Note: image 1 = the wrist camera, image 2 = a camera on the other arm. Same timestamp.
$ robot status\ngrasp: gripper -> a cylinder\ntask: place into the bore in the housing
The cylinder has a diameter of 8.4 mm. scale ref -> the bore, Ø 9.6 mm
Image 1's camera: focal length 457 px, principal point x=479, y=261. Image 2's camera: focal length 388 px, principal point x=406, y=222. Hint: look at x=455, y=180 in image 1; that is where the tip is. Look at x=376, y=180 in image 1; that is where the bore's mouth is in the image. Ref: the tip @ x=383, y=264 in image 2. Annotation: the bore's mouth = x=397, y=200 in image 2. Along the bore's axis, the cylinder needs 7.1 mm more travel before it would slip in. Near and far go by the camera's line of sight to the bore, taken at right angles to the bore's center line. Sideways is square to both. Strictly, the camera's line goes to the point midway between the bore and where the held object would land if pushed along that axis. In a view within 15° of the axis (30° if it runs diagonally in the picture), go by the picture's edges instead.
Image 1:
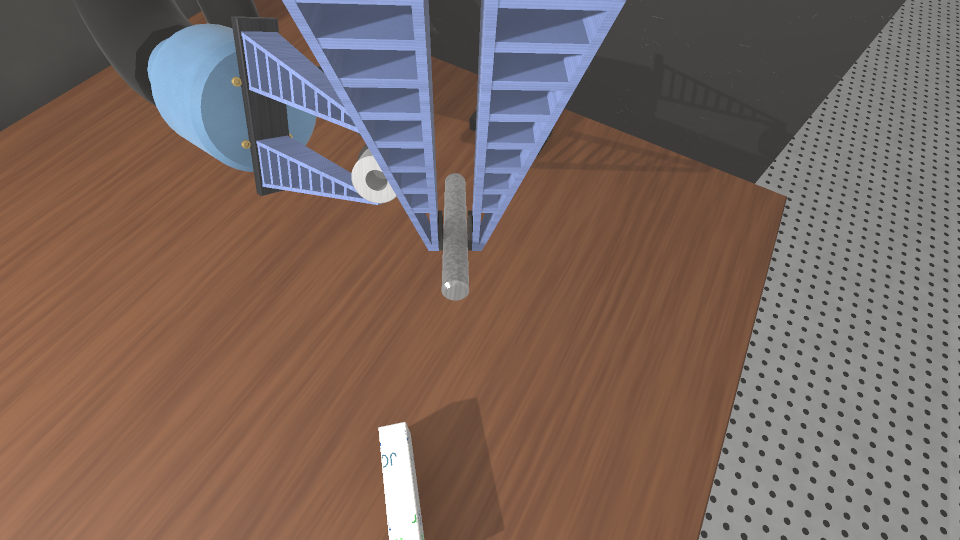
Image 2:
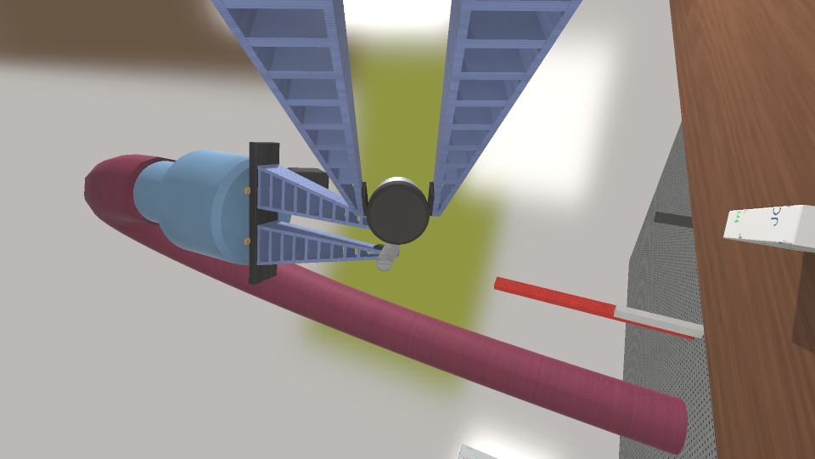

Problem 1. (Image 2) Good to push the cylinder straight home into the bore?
No. Tilt the cylinder's rear end 8° left and 4° closer to the camera, pivoting on its tip. Move the cylinder 5 mm right and 34 mm closer to the camera. Then guide it straight in.
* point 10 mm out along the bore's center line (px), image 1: x=371, y=189
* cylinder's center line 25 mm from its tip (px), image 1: x=455, y=214
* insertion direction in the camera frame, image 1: [0.02, -0.53, 0.85]
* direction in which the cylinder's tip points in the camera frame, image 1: [-0.04, -0.64, 0.77]
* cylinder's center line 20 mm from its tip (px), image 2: x=389, y=252
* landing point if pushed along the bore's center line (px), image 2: x=383, y=270
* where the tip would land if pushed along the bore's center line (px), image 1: x=456, y=174
